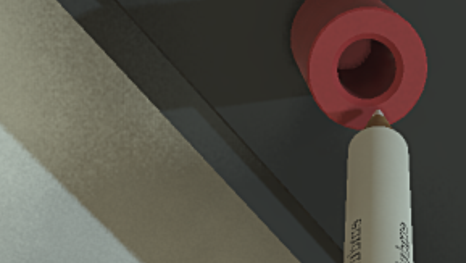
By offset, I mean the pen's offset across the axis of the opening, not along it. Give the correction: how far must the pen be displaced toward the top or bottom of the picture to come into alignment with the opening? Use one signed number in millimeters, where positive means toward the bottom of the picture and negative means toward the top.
-7.1 mm

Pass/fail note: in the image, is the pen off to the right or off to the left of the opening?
Off to the right

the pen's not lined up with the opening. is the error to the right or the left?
to the right

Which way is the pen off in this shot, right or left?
It's off to the right.

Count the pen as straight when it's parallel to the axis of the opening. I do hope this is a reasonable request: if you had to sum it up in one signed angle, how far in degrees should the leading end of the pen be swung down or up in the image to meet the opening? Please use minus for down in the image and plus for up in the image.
-16°

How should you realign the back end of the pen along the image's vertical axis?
Tilt it up

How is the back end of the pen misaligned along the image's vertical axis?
Tilted down

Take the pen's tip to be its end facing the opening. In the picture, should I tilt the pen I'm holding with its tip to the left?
Yes

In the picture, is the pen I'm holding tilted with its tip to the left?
No

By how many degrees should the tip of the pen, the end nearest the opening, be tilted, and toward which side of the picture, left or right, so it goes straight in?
9° to the left
